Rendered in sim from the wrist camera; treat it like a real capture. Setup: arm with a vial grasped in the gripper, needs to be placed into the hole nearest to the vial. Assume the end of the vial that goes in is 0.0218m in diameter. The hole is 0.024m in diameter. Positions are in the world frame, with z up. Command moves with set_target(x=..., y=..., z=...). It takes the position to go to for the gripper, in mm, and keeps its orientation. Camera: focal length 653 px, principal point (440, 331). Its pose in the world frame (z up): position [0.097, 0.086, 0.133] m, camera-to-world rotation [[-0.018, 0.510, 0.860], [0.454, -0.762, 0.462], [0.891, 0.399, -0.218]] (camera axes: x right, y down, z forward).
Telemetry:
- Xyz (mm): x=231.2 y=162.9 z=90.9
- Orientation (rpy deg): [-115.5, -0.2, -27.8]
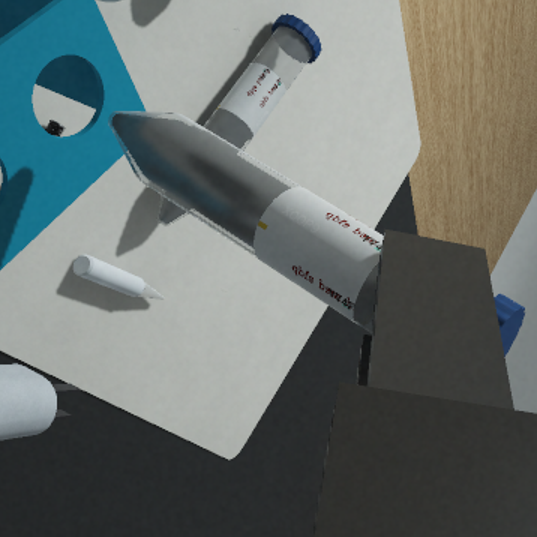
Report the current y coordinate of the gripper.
162.9 mm

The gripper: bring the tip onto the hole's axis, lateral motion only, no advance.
set_target(x=230.1, y=162.9, z=90.9)
